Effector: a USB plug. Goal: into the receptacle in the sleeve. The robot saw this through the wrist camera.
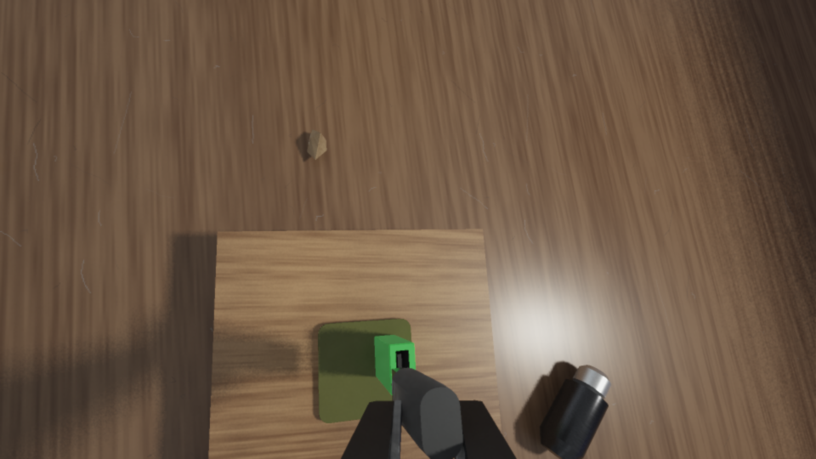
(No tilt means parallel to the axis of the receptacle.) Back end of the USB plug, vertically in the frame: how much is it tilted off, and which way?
3°, up
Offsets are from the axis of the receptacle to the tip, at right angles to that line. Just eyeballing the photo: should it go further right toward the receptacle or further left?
It should go further right.
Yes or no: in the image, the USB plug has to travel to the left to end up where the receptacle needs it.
No
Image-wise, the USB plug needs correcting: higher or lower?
Higher
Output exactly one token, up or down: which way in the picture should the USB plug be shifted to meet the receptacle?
up
